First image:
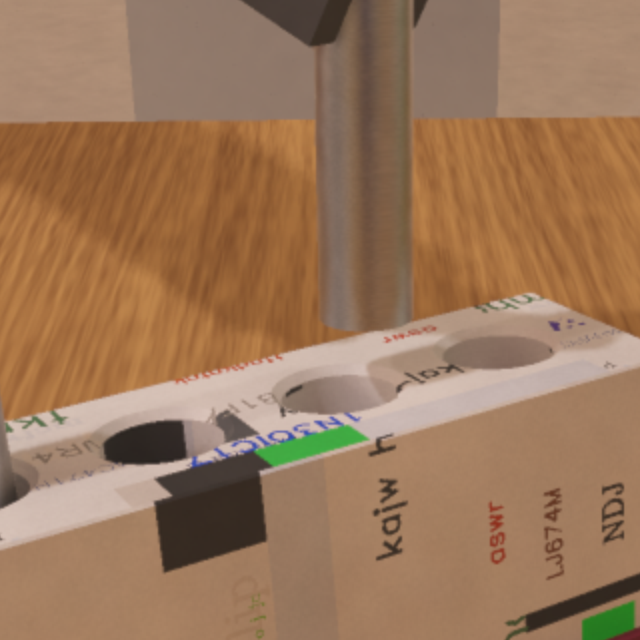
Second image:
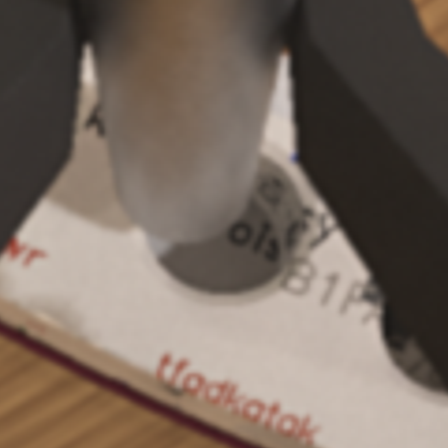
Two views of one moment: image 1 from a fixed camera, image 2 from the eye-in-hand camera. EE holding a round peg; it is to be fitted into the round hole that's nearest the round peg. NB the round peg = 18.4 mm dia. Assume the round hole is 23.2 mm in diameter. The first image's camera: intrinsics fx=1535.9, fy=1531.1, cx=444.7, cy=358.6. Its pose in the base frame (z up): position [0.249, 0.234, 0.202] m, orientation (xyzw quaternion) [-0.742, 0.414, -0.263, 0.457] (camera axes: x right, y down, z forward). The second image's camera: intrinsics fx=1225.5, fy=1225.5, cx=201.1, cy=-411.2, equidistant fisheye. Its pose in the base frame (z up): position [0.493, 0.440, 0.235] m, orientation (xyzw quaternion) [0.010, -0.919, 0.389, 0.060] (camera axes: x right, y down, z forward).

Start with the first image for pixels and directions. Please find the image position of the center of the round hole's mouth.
(339, 387)
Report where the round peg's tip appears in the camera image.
(366, 317)
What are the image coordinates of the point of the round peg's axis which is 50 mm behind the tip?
(363, 60)
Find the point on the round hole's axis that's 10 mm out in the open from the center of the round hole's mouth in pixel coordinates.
(335, 340)
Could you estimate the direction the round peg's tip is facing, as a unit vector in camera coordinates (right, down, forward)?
[-0.01, 0.94, 0.33]
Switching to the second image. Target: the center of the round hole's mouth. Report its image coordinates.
(225, 216)
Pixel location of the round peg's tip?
(183, 178)
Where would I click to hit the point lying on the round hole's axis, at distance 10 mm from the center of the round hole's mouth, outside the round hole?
(231, 203)
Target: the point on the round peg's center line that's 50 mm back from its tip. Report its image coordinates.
(186, 51)
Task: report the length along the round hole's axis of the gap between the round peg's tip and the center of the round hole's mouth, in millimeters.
13.1 mm
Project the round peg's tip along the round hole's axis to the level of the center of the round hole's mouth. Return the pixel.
(178, 197)
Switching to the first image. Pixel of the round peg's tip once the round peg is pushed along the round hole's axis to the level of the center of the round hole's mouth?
(370, 378)
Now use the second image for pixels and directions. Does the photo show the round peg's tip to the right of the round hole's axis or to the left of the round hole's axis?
Left
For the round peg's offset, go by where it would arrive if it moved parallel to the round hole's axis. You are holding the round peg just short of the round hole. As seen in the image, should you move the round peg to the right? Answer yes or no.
Yes
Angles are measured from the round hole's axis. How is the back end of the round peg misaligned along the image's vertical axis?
Tilted up
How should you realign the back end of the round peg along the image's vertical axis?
Tilt it down
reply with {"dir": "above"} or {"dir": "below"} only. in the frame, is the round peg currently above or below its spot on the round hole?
{"dir": "above"}
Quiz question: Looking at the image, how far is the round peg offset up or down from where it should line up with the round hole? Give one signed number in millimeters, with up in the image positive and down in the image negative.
+2.8 mm
